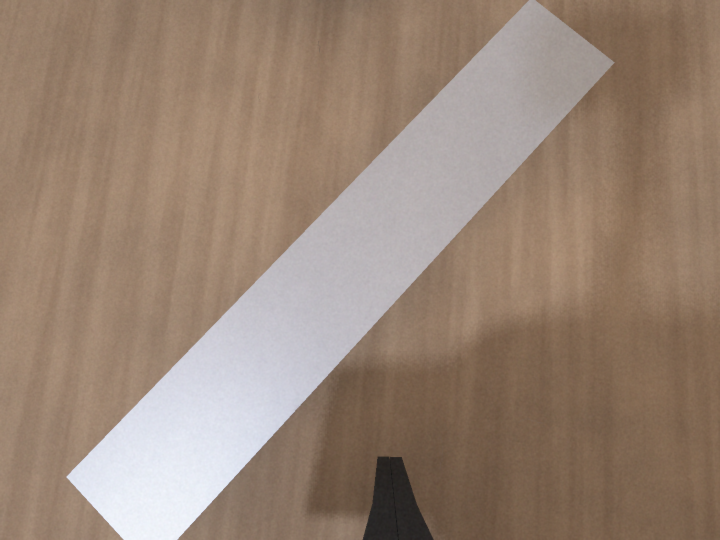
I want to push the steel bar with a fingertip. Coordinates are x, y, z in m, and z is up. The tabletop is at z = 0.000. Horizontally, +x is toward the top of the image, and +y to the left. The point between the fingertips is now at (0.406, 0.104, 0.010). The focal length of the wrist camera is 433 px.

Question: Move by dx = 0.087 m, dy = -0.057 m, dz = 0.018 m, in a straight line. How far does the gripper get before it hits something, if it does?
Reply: All the way

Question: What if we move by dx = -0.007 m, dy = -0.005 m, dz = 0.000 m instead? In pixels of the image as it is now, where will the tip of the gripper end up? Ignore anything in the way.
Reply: (404, 496)

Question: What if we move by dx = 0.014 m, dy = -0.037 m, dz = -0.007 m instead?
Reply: (490, 427)

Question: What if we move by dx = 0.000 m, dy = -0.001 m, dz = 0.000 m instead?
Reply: (390, 475)

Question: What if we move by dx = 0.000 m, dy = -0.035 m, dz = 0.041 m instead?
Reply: (546, 531)
